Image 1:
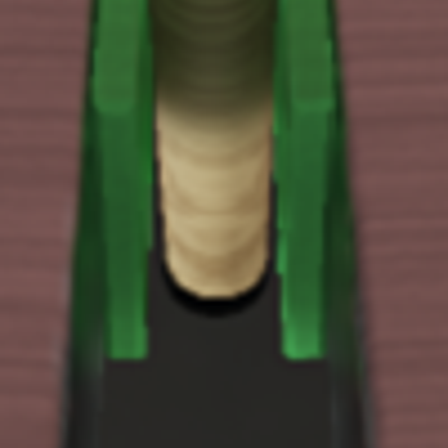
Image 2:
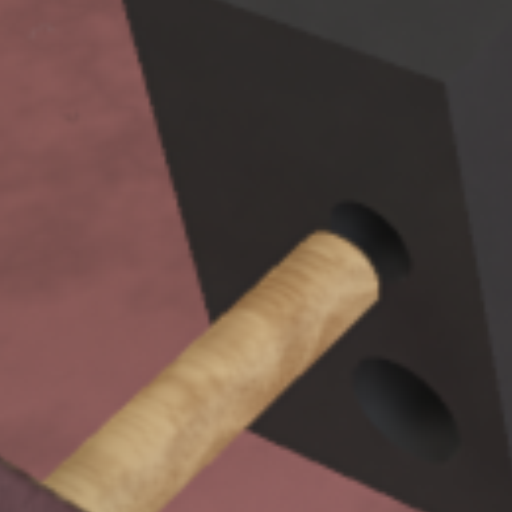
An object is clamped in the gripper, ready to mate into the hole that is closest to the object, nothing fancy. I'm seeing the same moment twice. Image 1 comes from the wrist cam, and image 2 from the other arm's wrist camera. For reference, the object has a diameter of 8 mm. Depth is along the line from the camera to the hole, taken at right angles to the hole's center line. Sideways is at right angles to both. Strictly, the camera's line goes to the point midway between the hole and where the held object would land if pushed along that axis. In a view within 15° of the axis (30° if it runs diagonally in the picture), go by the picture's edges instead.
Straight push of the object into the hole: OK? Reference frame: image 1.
Yes. It's lined up and straight, so guide it straight in.
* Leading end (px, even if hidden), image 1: (217, 254)
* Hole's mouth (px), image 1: (215, 269)
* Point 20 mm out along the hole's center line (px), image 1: (215, 183)
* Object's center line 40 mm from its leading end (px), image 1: (213, 48)
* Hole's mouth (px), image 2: (370, 242)
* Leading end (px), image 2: (345, 266)
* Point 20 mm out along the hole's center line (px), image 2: (214, 387)
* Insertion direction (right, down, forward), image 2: [0.52, -0.54, 0.66]
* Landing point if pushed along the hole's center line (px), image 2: (369, 243)
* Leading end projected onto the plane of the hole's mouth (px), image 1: (217, 267)
